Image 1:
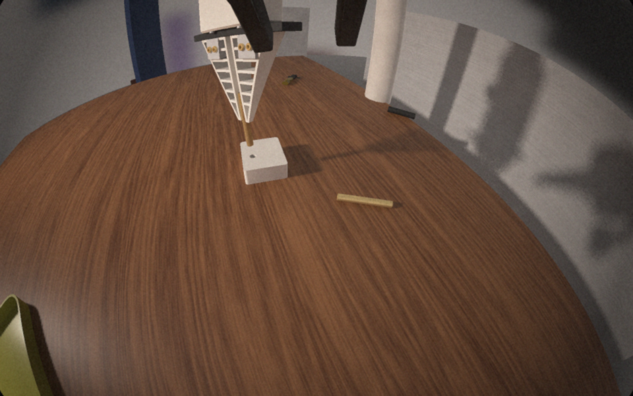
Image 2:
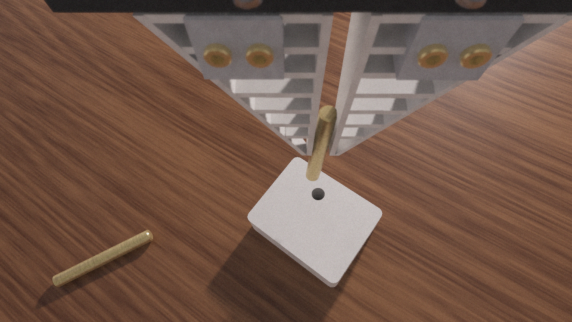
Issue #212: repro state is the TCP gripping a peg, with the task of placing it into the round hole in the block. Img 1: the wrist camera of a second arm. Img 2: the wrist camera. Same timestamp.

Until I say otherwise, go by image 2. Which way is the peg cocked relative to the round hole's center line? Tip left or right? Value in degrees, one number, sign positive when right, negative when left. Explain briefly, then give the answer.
Tip at [312, 175]
30 mm back along its center line: [321, 140]
If it were straight, that would be at [311, 140]
The difference has a component of 10.3 px right
At about 2.91 px/mm, that's 10.3 / 2.91 = 3.5 mm
Its upper end leans asin(3.5 / 30) = 7° that way, so its tip points left
Answer: -7

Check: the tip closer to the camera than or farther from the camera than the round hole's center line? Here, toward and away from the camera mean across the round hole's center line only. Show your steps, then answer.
Image 2: tip at [312, 175], round hole at [318, 194]
Image 1: tip at [250, 145], round hole at [252, 156]
Let g be the gap along the axis, d the offset away from image 2's camera, and s the offset to the right in image 2
s ≈ -2.4 mm
In image 2 it looks 7.8 mm out along the axis: 0.35 g + 0.94 d + 0.02 s = 7.8
In image 1 it looks 9.5 mm out along the axis: 0.83 g - 0.35 d + 0.44 s = 9.5
Solving: g = 14.0 mm, d = 3.1 mm
Answer: Farther
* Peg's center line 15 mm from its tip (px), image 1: [247, 129]
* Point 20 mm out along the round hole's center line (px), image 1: [250, 137]
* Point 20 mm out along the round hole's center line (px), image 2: [318, 176]
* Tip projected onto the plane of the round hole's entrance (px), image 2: [312, 187]
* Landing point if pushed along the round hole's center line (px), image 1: [252, 158]

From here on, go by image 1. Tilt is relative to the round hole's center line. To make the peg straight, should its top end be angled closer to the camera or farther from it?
It should be angled closer to the camera.
